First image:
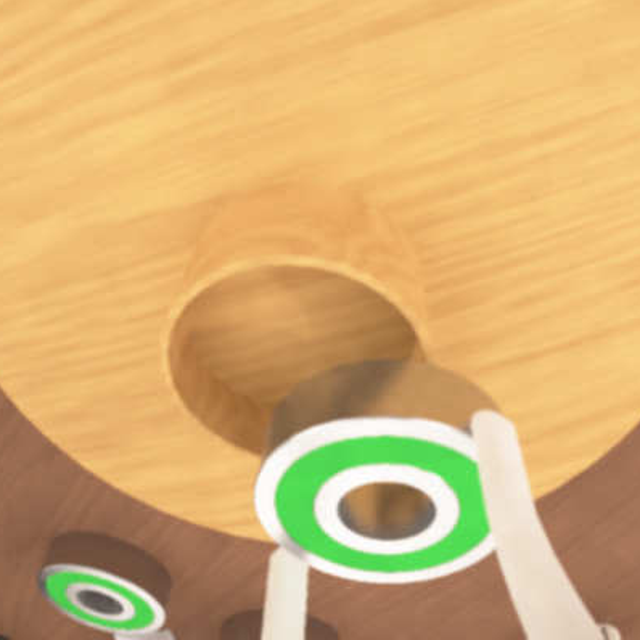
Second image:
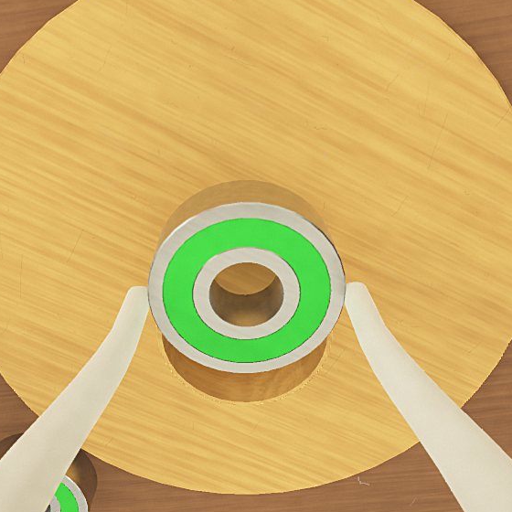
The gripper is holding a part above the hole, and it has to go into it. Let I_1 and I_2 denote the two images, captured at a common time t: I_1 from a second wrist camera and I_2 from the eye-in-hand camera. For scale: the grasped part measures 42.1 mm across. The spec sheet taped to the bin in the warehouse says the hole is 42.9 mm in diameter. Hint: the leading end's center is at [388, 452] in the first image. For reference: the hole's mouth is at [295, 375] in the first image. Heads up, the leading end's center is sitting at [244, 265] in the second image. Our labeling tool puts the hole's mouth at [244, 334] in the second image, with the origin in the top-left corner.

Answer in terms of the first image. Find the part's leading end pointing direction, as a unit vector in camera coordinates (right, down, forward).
[0.04, -0.38, 0.92]
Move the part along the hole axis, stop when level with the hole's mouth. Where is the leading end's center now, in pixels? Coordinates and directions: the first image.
[387, 437]
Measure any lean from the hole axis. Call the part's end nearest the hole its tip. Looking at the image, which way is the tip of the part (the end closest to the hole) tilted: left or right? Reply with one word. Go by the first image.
right
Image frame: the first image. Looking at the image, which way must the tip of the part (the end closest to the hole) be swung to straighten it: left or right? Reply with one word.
left
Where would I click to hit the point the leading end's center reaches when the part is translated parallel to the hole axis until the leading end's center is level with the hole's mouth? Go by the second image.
[244, 259]
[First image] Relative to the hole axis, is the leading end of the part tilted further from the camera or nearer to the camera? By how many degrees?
Further, 1 degree
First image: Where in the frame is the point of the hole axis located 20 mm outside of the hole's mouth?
[284, 466]
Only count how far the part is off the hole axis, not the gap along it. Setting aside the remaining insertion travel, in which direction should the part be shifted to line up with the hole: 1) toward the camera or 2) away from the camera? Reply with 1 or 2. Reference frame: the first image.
1
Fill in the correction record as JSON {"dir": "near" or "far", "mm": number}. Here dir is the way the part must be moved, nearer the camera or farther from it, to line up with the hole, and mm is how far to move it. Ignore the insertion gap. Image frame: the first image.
{"dir": "near", "mm": 14.1}
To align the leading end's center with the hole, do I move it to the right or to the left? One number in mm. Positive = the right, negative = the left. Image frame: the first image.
-16.0
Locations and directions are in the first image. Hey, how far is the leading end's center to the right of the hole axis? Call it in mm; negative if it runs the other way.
16.0
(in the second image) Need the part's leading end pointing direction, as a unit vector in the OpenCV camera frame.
[0.01, -0.45, 0.89]
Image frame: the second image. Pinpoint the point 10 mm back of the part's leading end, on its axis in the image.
[245, 286]
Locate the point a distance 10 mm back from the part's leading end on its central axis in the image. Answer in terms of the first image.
[387, 495]
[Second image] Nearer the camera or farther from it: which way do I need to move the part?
Farther from it.
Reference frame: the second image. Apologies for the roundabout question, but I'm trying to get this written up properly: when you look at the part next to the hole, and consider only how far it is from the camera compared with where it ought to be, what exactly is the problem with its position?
It's too close to the camera
